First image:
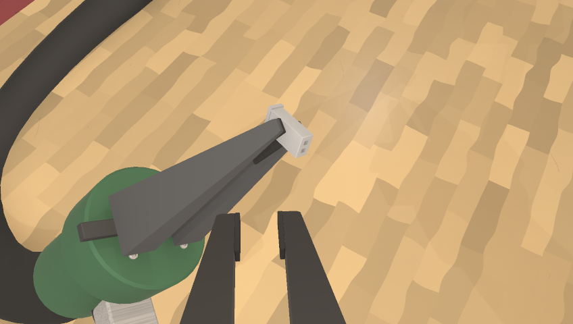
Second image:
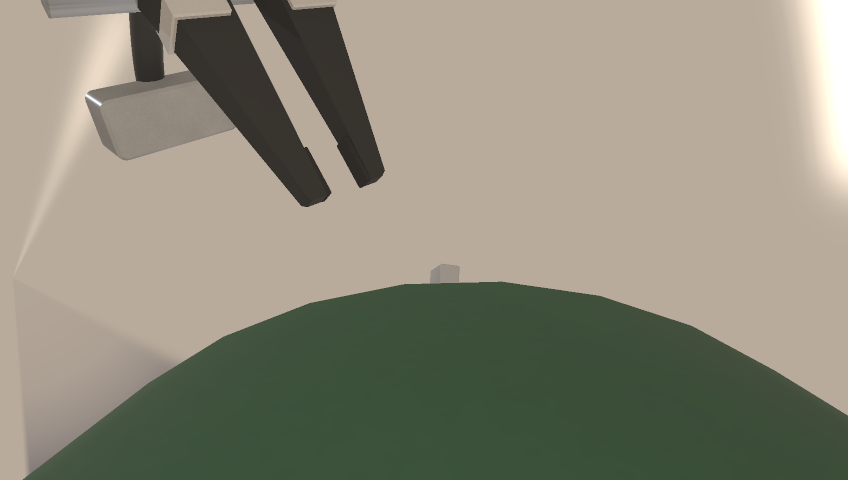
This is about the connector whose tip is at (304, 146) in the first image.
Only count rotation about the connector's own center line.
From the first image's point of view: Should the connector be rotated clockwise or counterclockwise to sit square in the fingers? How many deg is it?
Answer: clockwise, 17 deg
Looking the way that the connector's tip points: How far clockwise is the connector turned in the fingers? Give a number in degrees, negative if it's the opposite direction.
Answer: +17
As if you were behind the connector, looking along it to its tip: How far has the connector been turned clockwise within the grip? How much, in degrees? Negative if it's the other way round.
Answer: +17
